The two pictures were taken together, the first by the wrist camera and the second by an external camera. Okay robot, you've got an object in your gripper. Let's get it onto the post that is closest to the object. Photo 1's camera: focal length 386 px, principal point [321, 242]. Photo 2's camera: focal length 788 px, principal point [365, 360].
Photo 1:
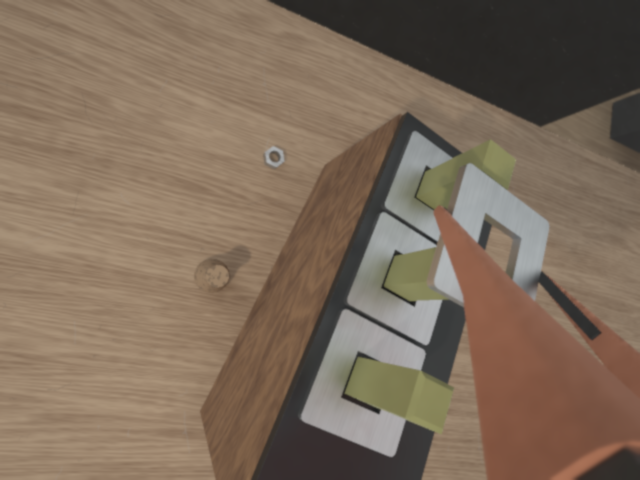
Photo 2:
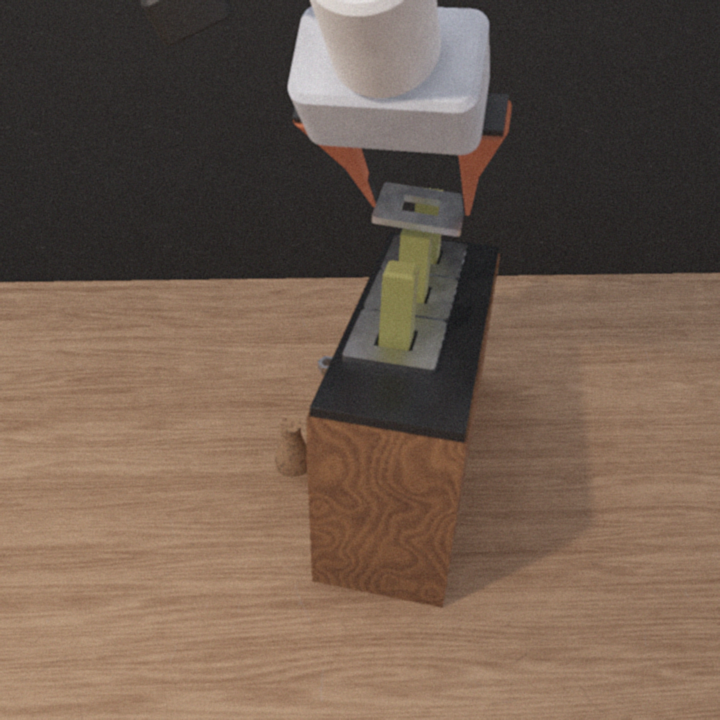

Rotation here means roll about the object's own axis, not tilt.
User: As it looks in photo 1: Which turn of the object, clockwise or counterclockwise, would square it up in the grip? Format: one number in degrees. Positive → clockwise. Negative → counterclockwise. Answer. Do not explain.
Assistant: 3

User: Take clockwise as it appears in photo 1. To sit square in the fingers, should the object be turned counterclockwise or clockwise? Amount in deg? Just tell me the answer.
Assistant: Clockwise, 3°

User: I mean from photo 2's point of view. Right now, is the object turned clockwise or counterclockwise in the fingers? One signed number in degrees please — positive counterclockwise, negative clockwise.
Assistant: 3

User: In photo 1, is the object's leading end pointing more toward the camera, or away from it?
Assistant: Away

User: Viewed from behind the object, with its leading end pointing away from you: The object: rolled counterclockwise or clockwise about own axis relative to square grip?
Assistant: Counterclockwise
